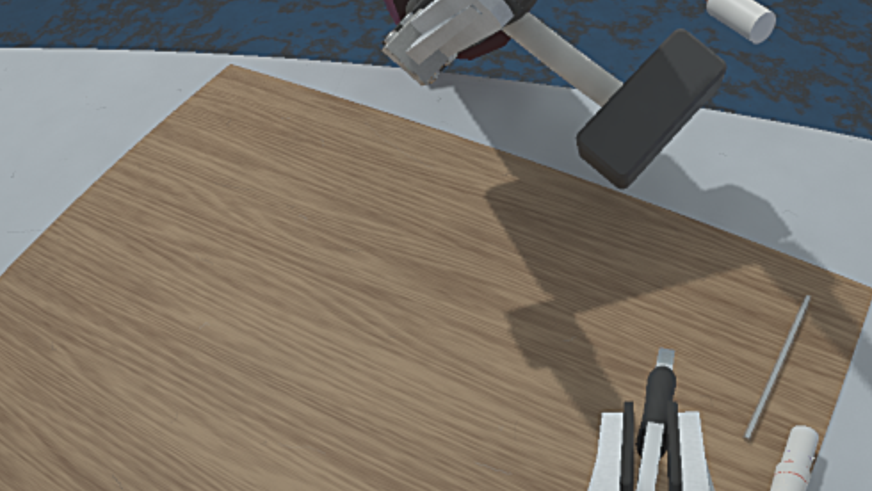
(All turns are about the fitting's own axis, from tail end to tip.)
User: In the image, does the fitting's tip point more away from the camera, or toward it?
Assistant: away

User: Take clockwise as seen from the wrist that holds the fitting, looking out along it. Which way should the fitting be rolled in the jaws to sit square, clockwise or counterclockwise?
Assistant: counterclockwise
